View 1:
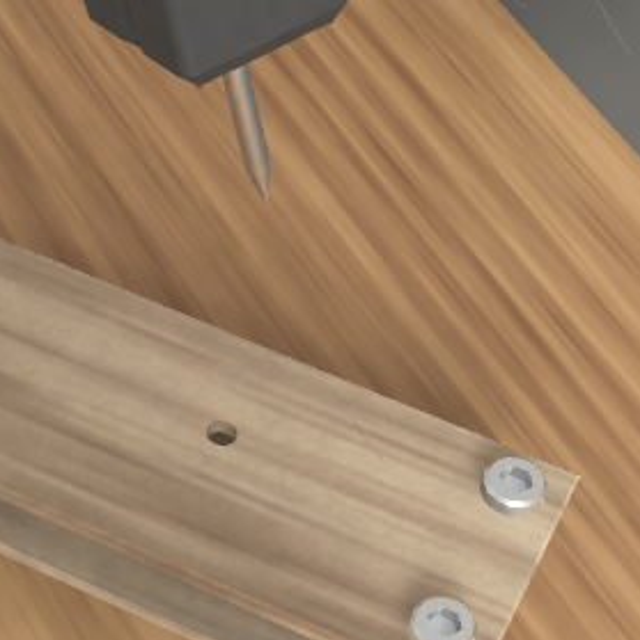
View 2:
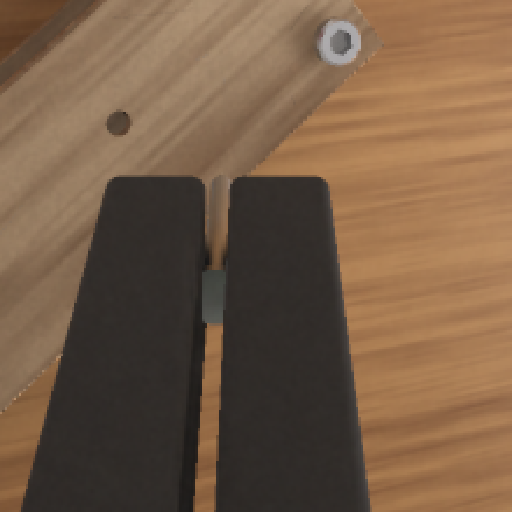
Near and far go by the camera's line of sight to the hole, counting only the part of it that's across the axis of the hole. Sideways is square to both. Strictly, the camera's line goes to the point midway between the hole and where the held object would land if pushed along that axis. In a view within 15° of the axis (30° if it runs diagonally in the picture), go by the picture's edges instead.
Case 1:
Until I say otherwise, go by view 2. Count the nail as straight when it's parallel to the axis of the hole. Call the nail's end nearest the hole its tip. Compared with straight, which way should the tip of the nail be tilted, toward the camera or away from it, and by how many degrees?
Toward the camera, 17°

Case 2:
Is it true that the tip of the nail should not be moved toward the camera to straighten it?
No

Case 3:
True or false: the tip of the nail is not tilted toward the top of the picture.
False

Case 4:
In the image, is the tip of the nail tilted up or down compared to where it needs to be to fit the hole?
up

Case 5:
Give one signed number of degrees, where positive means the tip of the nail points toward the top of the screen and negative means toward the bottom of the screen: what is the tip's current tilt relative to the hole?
20
